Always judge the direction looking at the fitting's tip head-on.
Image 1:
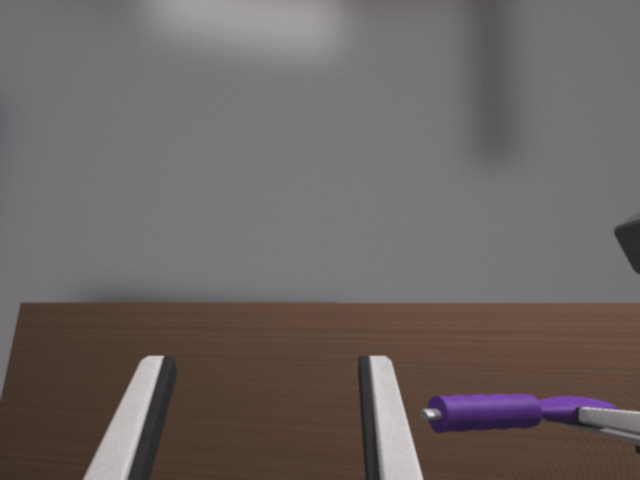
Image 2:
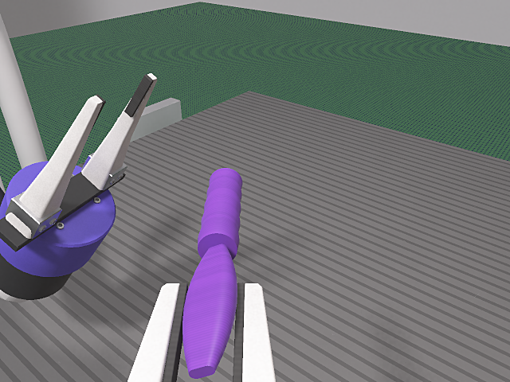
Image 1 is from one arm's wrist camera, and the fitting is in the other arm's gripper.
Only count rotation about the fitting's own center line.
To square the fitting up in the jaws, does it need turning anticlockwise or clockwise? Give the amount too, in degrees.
22° anticlockwise

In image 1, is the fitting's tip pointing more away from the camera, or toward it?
toward

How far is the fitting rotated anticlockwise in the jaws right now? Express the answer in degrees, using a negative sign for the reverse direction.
-22
